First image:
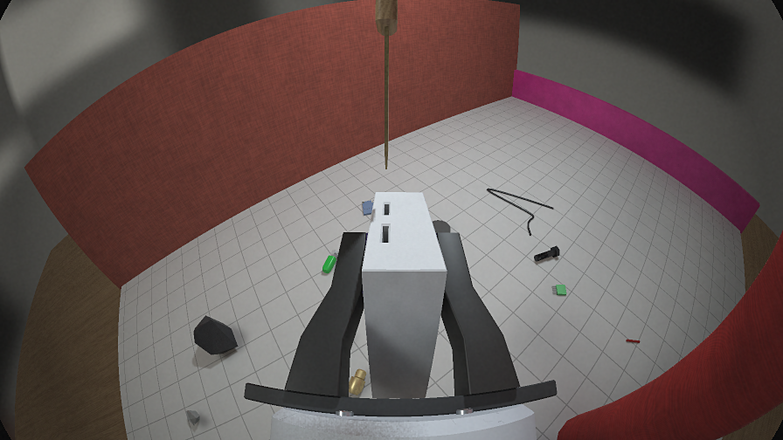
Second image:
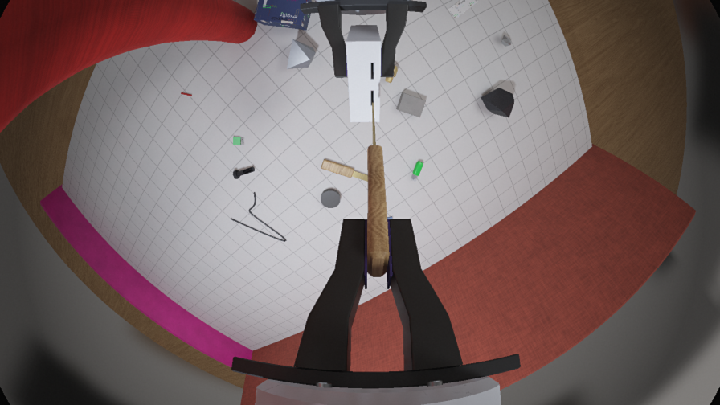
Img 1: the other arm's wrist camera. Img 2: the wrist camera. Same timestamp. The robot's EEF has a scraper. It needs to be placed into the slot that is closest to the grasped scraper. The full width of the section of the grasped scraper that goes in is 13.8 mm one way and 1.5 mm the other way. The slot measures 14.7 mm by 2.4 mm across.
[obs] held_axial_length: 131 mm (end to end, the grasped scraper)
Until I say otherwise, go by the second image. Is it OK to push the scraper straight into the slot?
Yes. It's lined up and straight, so slide it straight in.

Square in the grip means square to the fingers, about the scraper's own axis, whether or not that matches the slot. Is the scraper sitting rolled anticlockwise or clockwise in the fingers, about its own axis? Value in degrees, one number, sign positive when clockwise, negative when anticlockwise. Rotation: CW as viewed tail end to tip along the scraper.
0
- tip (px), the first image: [386, 165]
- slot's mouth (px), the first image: [386, 208]
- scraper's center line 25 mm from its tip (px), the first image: [386, 109]
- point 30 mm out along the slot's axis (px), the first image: [386, 144]
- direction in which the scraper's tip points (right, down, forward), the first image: [0.00, 0.91, 0.41]
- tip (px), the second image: [372, 109]
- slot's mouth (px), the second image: [372, 98]
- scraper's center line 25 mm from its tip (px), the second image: [373, 126]
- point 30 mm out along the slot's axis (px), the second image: [373, 115]
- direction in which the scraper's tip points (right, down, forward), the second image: [0.02, -0.76, 0.65]
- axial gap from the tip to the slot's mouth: 20.5 mm
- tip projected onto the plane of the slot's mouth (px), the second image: [372, 98]
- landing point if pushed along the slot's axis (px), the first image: [386, 208]
